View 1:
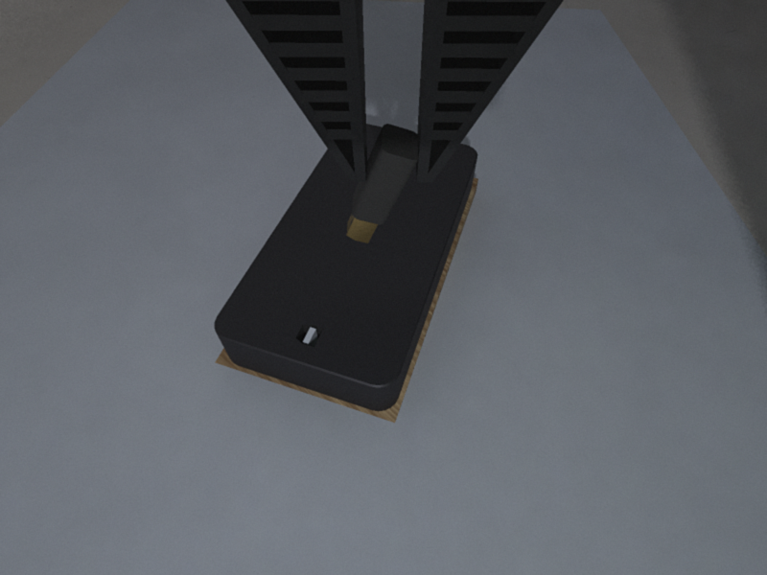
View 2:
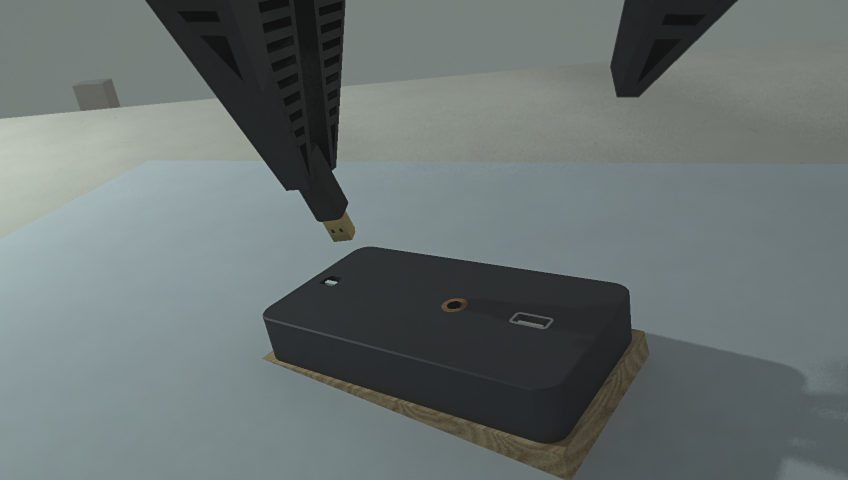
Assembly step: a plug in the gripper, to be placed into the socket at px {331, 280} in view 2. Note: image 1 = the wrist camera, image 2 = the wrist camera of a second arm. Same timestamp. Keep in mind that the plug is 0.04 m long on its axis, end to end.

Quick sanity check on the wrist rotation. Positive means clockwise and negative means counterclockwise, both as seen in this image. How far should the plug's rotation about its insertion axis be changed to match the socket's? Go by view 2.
18.1°
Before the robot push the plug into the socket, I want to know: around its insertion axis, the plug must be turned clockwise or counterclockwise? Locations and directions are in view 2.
Clockwise
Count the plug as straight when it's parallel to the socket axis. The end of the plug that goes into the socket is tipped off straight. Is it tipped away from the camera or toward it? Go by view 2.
away
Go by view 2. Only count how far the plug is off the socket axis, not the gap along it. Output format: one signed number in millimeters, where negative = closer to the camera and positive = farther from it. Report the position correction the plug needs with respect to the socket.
26
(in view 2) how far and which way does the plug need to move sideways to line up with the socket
10 mm left
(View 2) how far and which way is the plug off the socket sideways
10 mm right
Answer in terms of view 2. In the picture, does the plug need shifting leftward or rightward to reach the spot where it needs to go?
It needs shifting leftward.
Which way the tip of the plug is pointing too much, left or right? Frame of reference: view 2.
It points too much to the right.
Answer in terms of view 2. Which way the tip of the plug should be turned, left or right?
It should be turned to the left.
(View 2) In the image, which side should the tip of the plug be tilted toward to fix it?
Left
